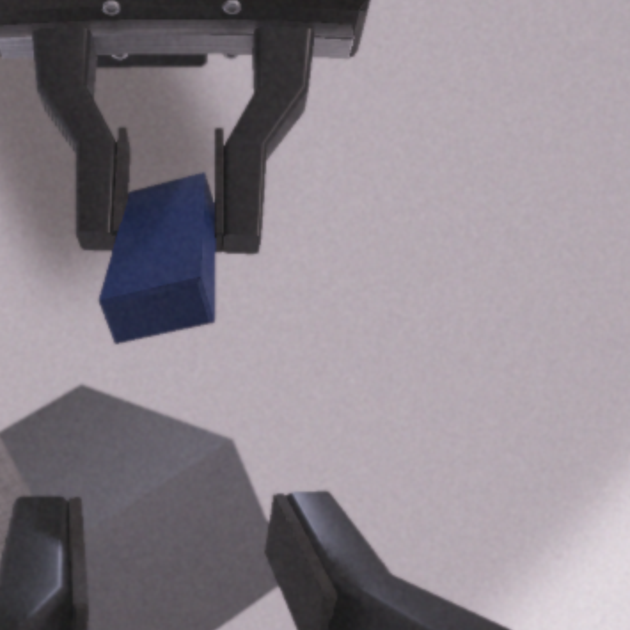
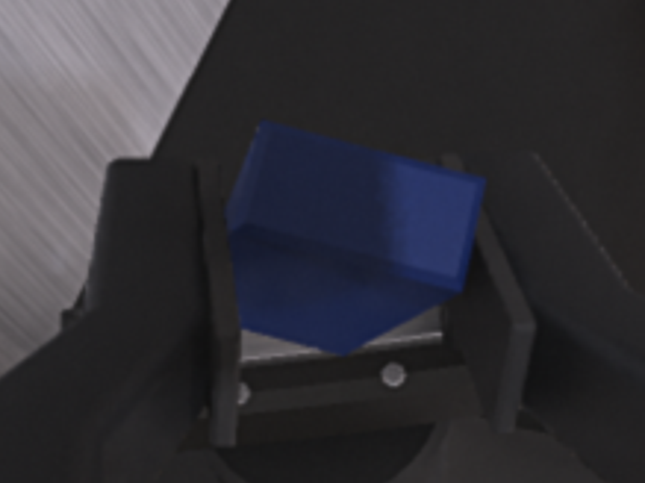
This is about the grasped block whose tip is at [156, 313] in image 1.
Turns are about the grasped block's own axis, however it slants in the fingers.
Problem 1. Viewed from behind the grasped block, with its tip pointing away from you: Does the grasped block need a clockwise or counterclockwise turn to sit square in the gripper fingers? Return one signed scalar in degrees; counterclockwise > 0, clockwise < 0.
16.3

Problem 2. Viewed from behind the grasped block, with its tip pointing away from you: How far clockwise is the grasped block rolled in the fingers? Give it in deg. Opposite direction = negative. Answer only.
16.3

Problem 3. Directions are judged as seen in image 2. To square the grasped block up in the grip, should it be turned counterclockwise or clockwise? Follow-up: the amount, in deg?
counterclockwise, 16.3°
